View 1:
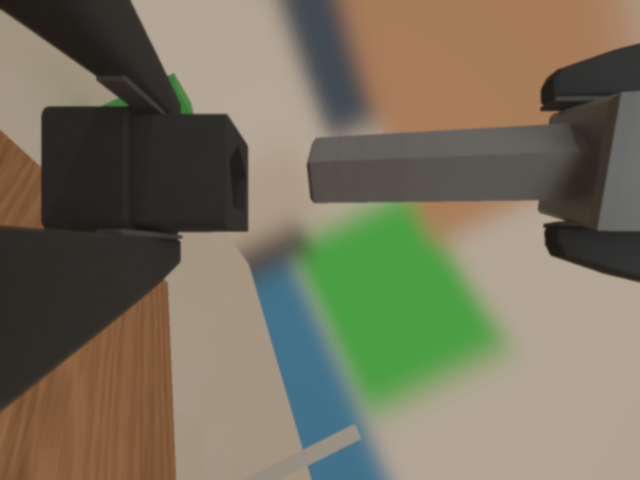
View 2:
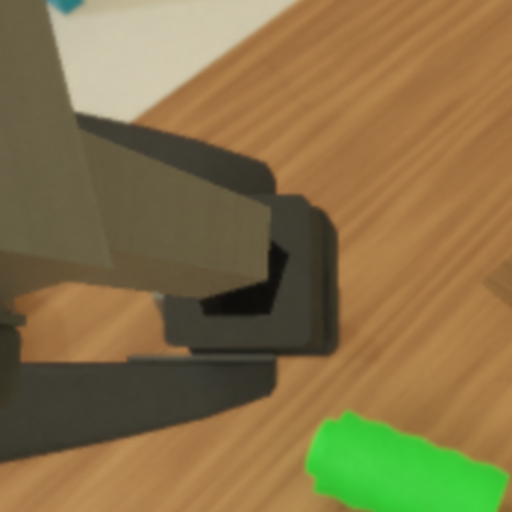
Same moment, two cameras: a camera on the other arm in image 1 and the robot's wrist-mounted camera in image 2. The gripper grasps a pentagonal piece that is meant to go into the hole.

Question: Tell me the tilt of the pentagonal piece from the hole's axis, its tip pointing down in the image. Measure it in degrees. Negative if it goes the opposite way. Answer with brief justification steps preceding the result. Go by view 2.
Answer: Tip at (224, 242)
30 mm back along its center line: (109, 210)
If it were straight, that would be at (166, 204)
The difference has a component of 5.3 px down in the image
At about 9.58 px/mm, that's 5.3 / 9.58 = 0.6 mm
Its back end leans asin(0.6 / 30) = 1° that way, so its tip points up in the image
Answer: -1
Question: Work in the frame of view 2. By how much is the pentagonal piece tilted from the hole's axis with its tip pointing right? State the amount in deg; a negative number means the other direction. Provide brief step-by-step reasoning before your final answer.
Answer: Tip at (224, 242)
30 mm back along its center line: (109, 210)
If it were straight, that would be at (166, 204)
The difference has a component of 58.8 px left
At about 9.66 px/mm, that's 58.8 / 9.66 = 6.1 mm
Its back end leans asin(6.1 / 30) = 12° that way, so its tip points right
Answer: 12
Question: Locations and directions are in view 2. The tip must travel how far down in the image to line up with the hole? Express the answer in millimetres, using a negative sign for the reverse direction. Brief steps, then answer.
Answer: Tip at (224, 242), hole at (236, 270)
Gap along the axis ≈ 17.5 mm
Pushed straight in, it lands at (247, 257)
Its miss has a component of 13.2 px up in the image
Scale that way ≈ 6.5 px/mm
Offset = 13.2 / 6.5 = 2.0 mm
Answer: 2.0
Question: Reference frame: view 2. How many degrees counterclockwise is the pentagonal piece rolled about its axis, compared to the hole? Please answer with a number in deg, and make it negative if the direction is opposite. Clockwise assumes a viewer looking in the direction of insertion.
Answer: 14
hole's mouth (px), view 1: (238, 180)
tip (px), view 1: (313, 173)
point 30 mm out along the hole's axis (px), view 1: (366, 180)
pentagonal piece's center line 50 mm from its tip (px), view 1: (547, 165)
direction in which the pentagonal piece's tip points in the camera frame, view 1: [-0.98, -0.02, 0.21]
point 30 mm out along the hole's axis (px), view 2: (190, 245)
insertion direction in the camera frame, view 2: [-0.03, -0.01, 1.00]
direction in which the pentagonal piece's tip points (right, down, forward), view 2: [0.17, -0.03, 0.99]
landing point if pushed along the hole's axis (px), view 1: (240, 173)
